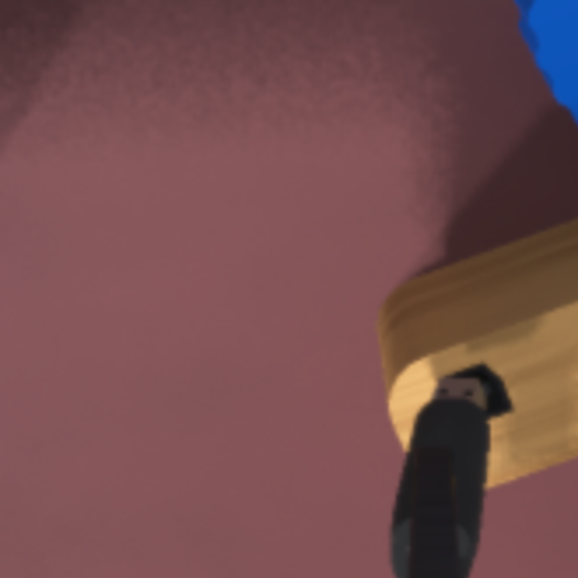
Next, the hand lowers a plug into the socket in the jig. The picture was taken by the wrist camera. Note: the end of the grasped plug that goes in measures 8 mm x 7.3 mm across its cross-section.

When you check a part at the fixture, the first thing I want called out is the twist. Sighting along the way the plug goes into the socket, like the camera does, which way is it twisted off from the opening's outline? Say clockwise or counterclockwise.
clockwise

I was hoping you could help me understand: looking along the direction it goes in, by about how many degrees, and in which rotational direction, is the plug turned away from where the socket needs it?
19° clockwise

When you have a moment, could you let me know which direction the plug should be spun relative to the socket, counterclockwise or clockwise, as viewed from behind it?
Counterclockwise

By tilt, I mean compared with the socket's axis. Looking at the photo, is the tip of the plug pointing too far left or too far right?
It's pointing too far right.

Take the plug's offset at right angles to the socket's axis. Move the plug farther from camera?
Yes

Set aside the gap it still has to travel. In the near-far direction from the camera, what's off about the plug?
It's too near the camera.

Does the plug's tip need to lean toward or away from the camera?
It needs to lean toward the camera.

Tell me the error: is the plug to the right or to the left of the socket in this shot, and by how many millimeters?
To the left, 2 millimeters

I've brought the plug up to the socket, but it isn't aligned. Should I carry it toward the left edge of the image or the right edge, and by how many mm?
The right edge, 2 mm
